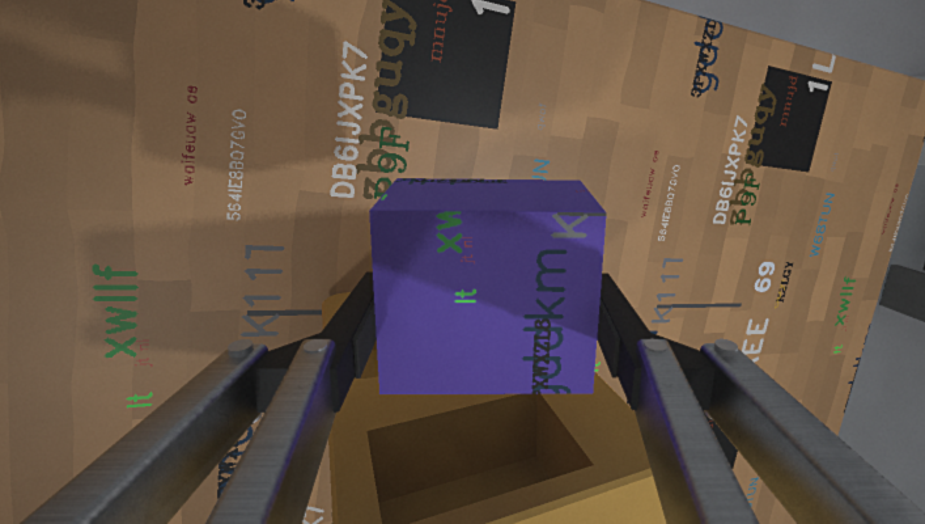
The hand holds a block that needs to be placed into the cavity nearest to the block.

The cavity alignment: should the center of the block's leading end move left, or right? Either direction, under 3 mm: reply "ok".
Left
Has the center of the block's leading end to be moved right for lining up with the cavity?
No
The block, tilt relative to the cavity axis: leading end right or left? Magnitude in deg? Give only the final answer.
Left, 1°
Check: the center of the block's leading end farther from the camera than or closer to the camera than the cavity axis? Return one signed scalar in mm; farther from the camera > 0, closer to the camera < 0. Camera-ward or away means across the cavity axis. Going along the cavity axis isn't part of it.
-0.7
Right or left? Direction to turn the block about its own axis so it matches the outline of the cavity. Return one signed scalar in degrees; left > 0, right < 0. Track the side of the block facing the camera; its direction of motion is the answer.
-20
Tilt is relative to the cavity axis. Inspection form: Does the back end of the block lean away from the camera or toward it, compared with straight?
The back end leans 2° toward the camera.
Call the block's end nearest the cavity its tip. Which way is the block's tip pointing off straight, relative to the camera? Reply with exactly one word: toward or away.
away
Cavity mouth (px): [475, 447]
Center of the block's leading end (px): [487, 357]
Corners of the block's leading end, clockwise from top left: [402, 327], [571, 327], [592, 394], [379, 395]
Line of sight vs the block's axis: 57°
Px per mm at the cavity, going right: 3.1
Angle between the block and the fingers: 90°
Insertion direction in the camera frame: [0.00, 0.97, 0.23]
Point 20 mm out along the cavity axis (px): [474, 392]
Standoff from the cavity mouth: 32.5 mm
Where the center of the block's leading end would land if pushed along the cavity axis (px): [488, 448]
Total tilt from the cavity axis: 2°
